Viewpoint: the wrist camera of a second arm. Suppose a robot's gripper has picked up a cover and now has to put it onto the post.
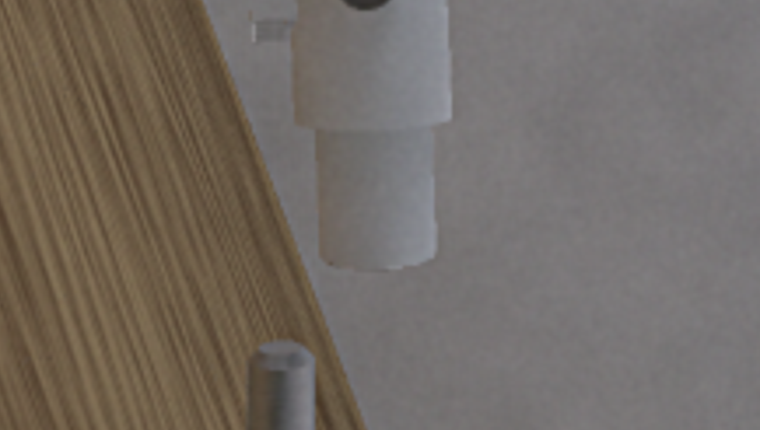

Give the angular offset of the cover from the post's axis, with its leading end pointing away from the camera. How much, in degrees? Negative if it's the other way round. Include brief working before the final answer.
If it were straight, the cover would be seen about 77° from end-on
It's seen about 75° from end-on
Its back end leans 77 - 75 = 2° towards the camera, so its leading end points away from the camera
Answer: 2

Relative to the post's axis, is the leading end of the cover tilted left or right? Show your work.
Leading end at (377, 254)
20 mm back along its center line: (371, 86)
If it were straight, that would be at (377, 85)
The difference has a component of 6.2 px left
At about 8.31 px/mm, that's 6.2 / 8.31 = 0.7 mm
Its back end leans asin(0.7 / 20) = 2° that way, so its leading end points right
Answer: Right
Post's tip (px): (281, 347)
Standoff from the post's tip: 10.7 mm
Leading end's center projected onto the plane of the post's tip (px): (377, 347)
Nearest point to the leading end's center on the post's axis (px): (281, 255)
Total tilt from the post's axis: 3°
